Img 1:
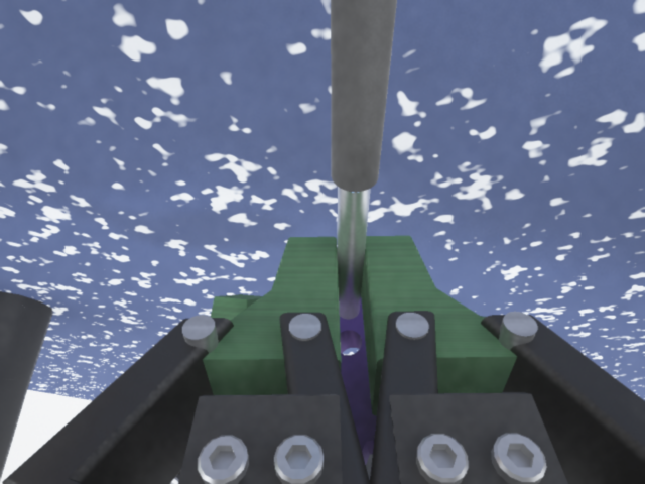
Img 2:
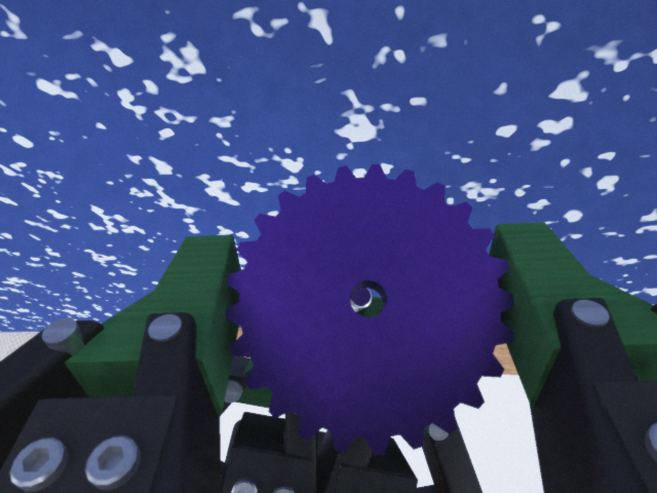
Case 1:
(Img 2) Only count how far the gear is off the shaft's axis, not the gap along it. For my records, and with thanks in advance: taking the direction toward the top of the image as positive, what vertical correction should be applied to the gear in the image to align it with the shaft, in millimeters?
+3 mm

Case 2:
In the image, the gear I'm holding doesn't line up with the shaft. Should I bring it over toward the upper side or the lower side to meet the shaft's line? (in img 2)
upper

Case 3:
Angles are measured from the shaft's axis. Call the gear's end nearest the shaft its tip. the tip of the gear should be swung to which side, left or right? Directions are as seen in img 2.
left

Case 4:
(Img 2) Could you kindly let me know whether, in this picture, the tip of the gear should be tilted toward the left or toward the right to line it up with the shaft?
The tip should be tilted toward the left.

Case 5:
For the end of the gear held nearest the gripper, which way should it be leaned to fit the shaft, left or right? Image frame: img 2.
right

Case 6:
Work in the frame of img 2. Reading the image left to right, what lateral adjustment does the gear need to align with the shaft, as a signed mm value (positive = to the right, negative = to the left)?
+1 mm

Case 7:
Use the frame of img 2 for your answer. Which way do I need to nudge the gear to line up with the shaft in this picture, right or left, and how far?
Right, 1 mm

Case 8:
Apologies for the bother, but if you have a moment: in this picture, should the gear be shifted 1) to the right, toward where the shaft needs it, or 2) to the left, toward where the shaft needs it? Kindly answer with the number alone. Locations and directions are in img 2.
1
